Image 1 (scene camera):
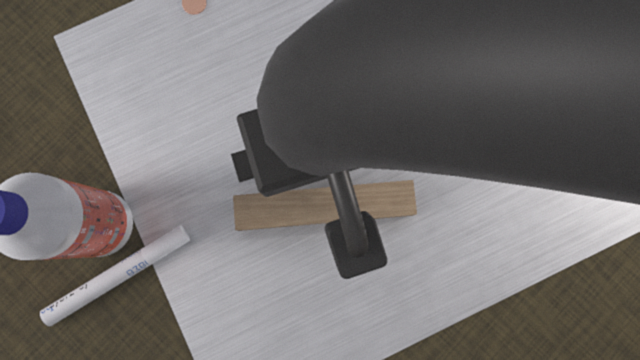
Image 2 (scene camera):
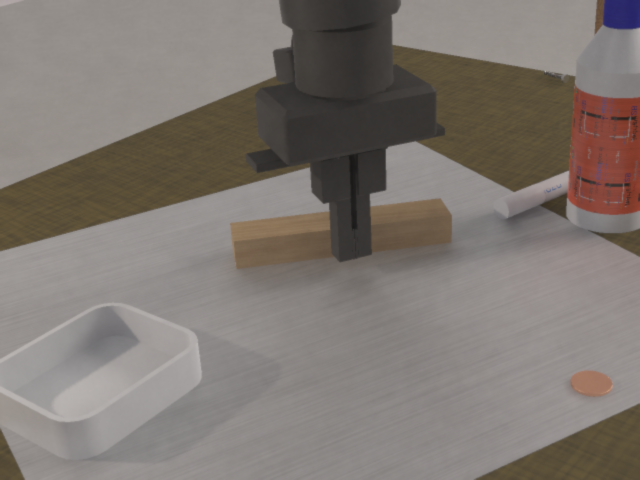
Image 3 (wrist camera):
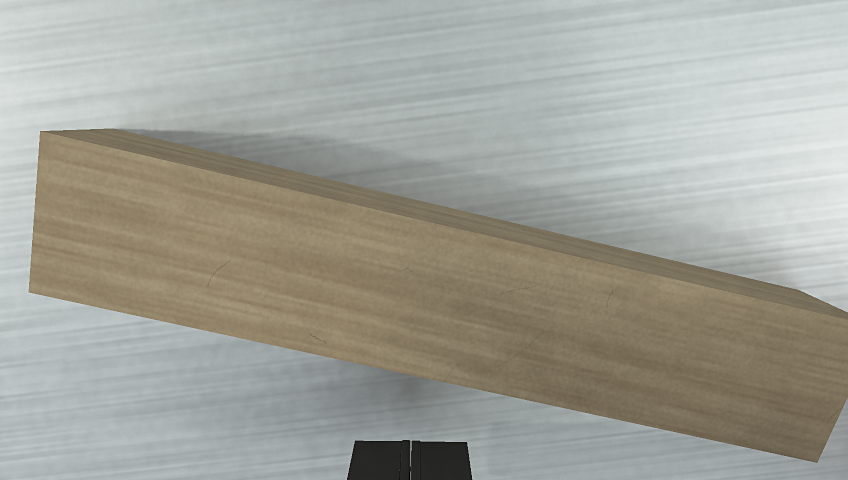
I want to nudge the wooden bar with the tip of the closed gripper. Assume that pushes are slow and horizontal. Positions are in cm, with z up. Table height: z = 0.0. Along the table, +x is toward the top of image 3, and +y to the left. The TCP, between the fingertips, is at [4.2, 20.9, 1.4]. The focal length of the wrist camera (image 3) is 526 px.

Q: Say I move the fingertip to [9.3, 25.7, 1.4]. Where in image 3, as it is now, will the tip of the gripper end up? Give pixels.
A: [167, 241]

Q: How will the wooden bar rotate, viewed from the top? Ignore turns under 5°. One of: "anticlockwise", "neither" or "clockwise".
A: clockwise
